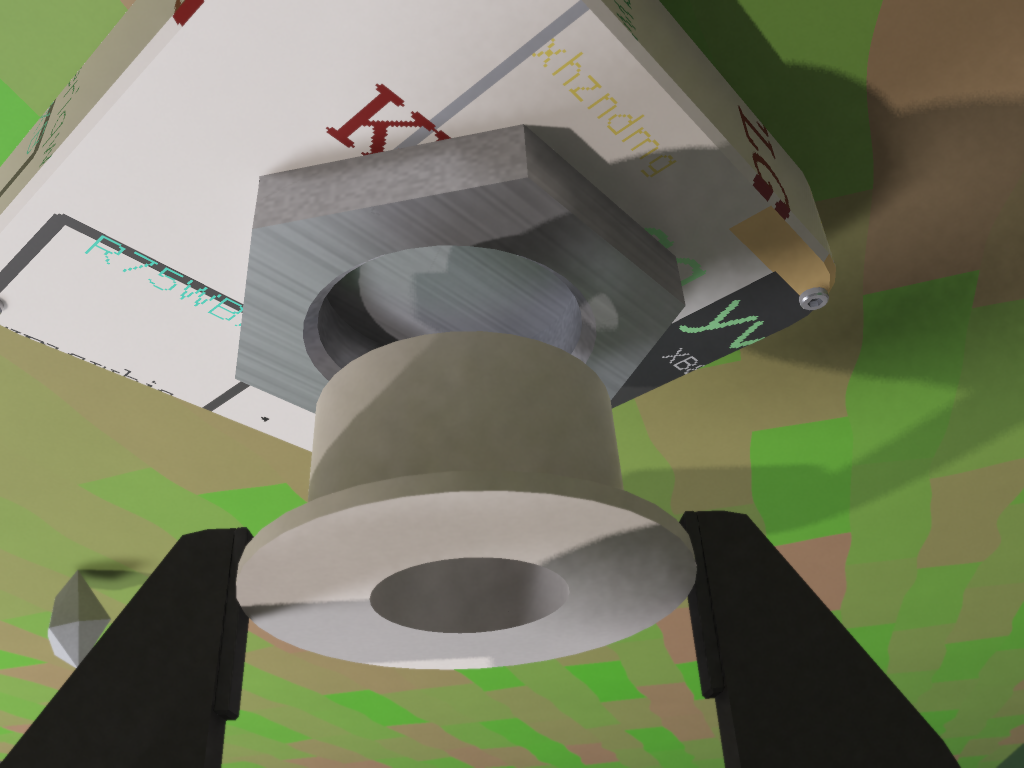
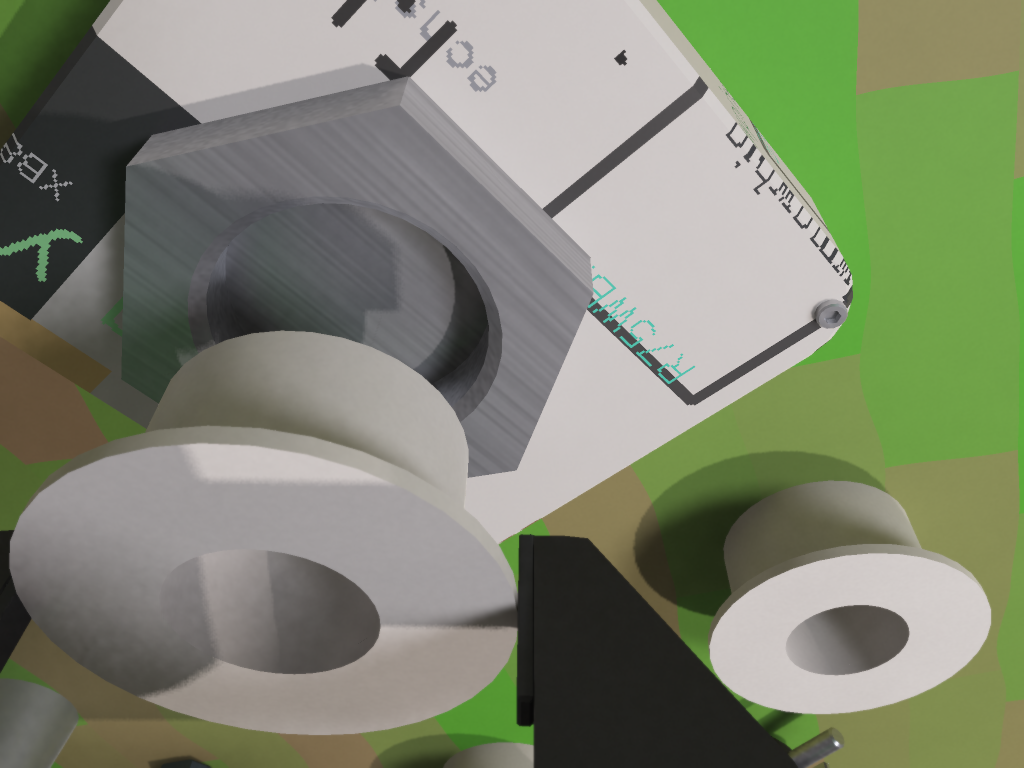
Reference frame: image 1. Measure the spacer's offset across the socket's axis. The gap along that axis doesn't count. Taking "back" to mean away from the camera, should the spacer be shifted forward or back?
back
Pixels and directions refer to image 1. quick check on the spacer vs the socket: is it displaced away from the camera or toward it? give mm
toward the camera, 5.0 mm
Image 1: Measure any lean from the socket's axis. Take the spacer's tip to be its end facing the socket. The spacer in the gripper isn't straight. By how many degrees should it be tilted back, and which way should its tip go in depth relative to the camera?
2°, tip toward the camera
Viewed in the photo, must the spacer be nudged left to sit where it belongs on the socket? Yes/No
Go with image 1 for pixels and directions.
Yes
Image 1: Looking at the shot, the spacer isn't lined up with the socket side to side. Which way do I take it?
Left
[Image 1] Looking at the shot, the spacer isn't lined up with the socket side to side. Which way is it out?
Right
